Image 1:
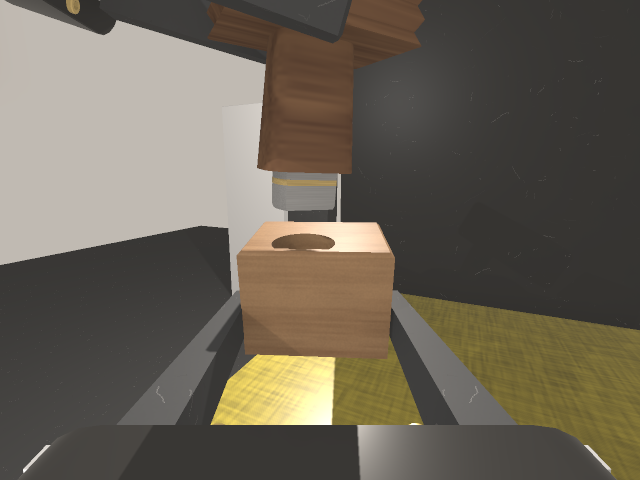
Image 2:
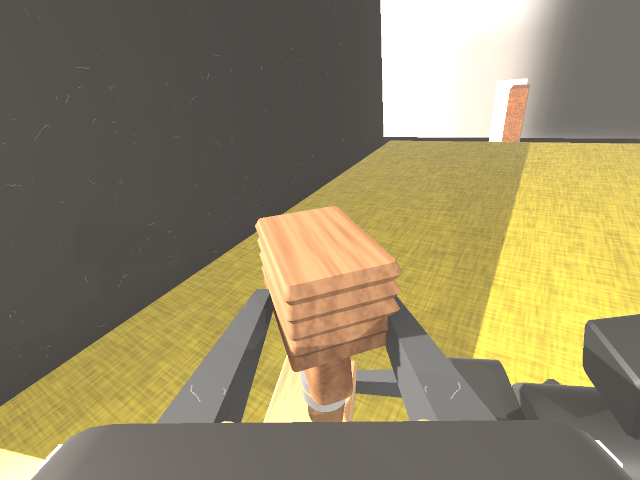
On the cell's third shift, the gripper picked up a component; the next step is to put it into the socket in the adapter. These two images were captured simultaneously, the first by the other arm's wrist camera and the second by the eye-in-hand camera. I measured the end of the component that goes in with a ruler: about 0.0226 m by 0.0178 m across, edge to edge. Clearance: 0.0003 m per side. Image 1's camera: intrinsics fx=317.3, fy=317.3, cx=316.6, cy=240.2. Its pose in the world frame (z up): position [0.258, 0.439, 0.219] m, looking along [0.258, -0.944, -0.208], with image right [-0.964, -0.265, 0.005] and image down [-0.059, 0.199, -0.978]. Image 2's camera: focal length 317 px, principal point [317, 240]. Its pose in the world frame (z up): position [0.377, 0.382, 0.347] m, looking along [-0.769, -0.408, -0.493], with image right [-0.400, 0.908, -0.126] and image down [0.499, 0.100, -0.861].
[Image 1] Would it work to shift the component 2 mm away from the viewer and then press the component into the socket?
No. That move goes the wrong way. Tilt the component's back end 3.9° to the left and 2.1° toward the viewer, pivoting on its tip. Roll it 30.0° clockwise, as seen from its back end. Move the component 2 mm toward the viewer. Then slide it straight in.
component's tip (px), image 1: [303, 207]
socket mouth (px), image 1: [303, 242]
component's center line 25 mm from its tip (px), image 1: [306, 134]
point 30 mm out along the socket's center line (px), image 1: [301, 158]
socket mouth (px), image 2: [330, 407]
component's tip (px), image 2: [325, 391]
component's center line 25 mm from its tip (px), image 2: [323, 354]
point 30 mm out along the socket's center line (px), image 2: [330, 369]
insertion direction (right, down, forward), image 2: [0.02, 0.86, 0.52]
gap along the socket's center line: 13 mm
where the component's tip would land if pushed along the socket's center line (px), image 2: [326, 406]
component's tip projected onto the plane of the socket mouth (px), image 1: [303, 240]
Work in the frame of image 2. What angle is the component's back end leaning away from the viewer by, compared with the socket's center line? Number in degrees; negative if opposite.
4.0
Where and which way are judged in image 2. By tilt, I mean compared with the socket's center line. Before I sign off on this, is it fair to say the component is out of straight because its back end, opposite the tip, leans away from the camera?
Yes
